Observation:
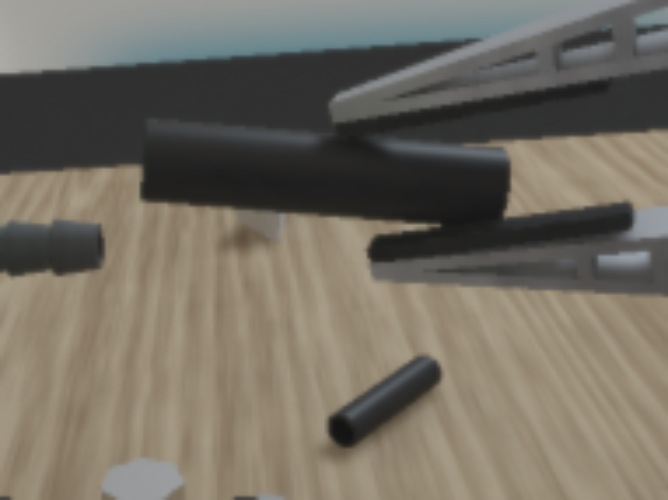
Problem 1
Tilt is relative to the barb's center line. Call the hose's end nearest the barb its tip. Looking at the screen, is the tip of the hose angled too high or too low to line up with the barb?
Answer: Too high
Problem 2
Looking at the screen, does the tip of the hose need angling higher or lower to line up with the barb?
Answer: Lower
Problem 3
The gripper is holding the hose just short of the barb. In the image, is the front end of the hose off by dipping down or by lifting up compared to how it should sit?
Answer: up
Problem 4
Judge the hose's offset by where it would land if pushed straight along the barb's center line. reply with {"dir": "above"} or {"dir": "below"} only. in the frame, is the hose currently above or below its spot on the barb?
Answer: {"dir": "above"}
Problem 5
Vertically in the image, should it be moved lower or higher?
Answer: Lower
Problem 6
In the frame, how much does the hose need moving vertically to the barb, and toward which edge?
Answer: 12 mm, toward the bottom edge
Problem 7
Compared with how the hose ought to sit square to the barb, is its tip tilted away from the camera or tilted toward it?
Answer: Toward it
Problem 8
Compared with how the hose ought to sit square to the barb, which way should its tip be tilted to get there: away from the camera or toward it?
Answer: Away from the camera
